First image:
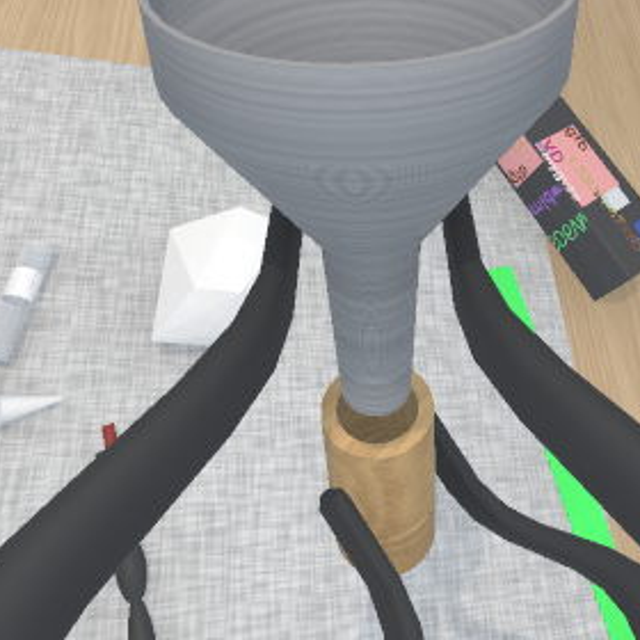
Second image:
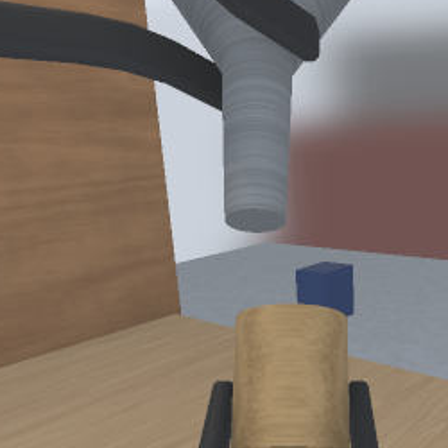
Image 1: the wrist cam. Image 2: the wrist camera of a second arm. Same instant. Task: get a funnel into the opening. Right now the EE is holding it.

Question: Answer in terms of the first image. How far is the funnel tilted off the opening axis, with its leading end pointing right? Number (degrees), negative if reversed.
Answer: -1.1
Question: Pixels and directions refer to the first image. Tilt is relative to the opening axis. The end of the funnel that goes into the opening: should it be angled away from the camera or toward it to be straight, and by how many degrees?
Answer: Toward the camera, 1.9°
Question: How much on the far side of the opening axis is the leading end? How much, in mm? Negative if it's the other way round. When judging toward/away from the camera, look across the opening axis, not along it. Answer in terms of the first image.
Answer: -9.3
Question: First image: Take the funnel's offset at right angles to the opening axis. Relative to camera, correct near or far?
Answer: Far
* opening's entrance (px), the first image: [377, 406]
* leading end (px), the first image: [376, 385]
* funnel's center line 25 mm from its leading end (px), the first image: [371, 268]
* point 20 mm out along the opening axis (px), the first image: [372, 326]
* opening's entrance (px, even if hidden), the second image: [291, 320]
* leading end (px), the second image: [255, 221]
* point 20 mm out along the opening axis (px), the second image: [292, 221]
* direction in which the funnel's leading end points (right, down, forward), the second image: [0.01, 0.97, -0.26]
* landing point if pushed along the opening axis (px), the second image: [252, 309]
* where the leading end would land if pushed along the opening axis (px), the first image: [380, 453]
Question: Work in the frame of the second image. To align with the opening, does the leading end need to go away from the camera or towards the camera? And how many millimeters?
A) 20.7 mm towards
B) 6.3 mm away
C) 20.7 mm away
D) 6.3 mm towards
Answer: B
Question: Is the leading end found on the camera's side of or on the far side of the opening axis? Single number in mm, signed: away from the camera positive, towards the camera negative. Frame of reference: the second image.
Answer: -6.3
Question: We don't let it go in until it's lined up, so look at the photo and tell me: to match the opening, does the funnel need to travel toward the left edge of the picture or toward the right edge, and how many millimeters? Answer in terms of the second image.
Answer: Toward the right edge, 6.9 mm
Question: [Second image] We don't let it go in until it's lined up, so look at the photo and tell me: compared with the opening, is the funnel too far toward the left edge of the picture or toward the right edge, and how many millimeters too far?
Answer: Toward the left edge, 6.9 mm
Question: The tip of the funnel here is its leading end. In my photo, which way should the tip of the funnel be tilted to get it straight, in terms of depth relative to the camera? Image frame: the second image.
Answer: Toward the camera
